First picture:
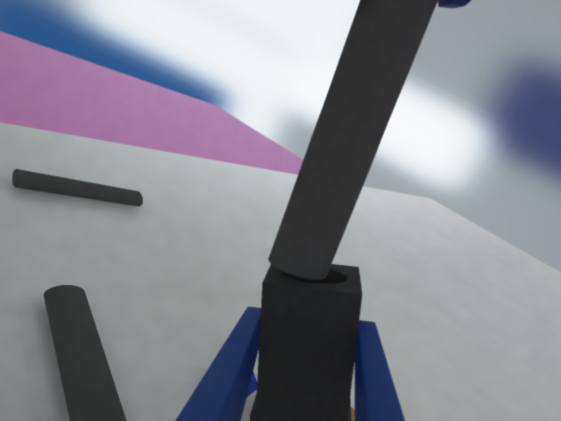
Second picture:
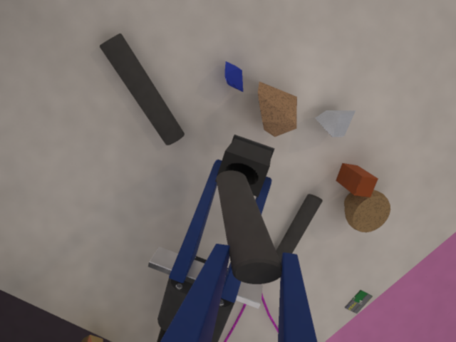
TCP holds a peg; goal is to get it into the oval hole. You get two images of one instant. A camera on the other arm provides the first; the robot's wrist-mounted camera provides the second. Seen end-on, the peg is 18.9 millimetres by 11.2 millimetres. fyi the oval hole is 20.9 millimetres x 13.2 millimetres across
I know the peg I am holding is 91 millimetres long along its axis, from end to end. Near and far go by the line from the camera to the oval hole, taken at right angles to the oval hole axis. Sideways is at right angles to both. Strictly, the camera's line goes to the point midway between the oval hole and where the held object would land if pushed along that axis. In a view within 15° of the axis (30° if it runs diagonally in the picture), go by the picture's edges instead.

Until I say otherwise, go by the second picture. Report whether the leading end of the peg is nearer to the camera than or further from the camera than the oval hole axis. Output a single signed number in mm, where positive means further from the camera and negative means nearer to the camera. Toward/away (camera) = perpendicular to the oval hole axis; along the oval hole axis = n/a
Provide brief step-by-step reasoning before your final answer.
The second picture: leading end at (231,178), oval hole at (241,174)
The first picture: leading end at (296,270), oval hole at (313,274)
Let g be the gap along the axis, d the offset away from the second picture's camera, and s the offset to the right in the second picture
s ≈ -4.9 mm
In the second picture it looks 5.0 mm out along the axis: 0.3 g + 0.95 d + 0.04 s = 5.0
In the first picture it looks 0.6 mm out along the axis: 0.92 g - 0.38 d - 0.04 s = 0.6
Solving: g = 2.4 mm, d = 4.7 mm
Answer: 4.7
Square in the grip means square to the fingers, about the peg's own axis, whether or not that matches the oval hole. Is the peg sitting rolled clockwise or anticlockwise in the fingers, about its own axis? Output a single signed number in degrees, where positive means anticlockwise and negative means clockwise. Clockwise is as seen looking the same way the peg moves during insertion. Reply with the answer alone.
-3
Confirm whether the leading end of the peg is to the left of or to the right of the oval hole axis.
Left
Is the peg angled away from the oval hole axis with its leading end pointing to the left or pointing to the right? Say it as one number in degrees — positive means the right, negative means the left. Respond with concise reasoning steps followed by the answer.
Leading end at (231,178)
50 mm back along its center line: (242,217)
If it were straight, that would be at (215,209)
The difference has a component of 27.8 px to the right
At about 2.11 px/mm, that's 27.8 / 2.11 = 13.2 mm
Its tail end leans asin(13.2 / 50) = 15° that way, so its leading end points to the left
Answer: -15
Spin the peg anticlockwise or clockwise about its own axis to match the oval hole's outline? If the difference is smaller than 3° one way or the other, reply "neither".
Clockwise
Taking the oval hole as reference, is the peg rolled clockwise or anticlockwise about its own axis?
Anticlockwise
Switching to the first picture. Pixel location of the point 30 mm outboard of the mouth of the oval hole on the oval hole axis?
(321,180)
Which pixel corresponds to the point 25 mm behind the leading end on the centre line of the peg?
(325,195)
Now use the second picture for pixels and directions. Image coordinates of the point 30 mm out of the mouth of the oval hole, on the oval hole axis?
(235,190)
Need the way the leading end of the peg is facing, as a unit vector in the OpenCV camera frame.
[-0.10, -0.35, 0.93]
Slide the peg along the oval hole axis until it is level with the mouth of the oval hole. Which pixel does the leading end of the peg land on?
(231,177)
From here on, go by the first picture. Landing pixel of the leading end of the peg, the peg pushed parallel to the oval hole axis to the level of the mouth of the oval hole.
(295,277)
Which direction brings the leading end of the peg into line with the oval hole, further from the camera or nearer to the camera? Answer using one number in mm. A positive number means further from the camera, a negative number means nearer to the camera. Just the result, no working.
3.9
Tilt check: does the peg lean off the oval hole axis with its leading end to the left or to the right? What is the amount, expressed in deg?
15° left
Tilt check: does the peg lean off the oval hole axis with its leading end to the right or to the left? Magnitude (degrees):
15° left
